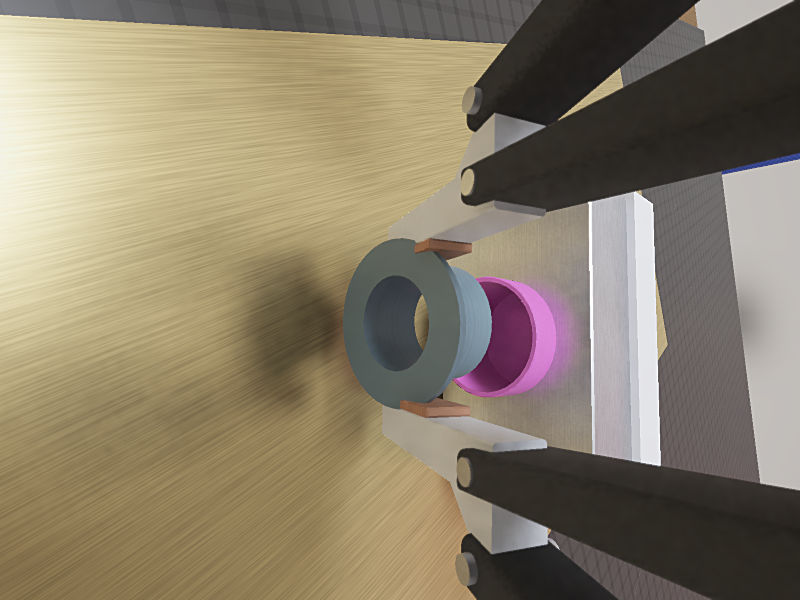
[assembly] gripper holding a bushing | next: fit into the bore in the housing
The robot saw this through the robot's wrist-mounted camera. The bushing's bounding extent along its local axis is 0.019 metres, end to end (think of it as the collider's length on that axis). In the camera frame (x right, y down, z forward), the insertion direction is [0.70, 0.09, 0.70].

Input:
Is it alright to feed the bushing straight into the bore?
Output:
No. Tilt the bushing's back end 3.5 deg up in the image, pivoting on its leading end. Shift the bushing 3 mm down in the image and 4 mm farther from the camera. Then push it straight in.
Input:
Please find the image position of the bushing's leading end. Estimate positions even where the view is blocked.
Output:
(444, 322)
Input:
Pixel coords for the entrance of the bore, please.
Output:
(482, 336)
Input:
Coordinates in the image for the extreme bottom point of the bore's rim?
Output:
(479, 391)
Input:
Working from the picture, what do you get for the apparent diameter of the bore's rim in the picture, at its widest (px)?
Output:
111
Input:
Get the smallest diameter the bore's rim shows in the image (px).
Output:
91
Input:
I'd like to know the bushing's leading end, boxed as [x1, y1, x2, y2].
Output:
[405, 266, 491, 379]
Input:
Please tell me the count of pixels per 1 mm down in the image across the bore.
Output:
3.2
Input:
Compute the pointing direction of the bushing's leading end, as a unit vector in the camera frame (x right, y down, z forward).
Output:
[0.72, 0.03, 0.69]
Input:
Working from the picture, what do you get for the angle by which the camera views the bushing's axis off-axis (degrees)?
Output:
40.9
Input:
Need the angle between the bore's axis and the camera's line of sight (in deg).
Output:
35.2
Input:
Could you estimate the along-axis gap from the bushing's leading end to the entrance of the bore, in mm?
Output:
23
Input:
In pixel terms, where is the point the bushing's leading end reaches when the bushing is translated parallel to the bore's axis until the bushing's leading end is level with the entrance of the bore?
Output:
(493, 326)
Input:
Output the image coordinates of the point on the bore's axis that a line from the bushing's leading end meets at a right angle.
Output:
(434, 333)
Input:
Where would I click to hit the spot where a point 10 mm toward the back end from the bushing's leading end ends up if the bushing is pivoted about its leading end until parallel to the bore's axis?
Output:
(419, 320)
